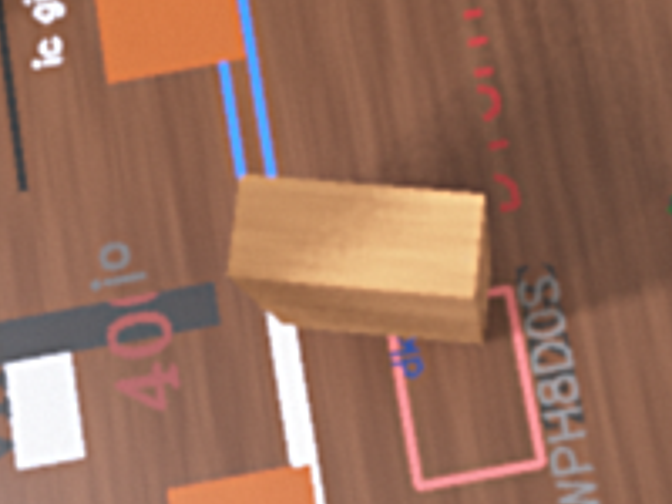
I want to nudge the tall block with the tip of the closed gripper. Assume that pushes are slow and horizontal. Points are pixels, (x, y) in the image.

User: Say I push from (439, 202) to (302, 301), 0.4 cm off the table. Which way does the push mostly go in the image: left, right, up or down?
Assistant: left

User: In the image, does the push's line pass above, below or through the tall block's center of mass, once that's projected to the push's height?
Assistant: Above it

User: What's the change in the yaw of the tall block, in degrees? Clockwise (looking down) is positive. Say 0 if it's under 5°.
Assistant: -26
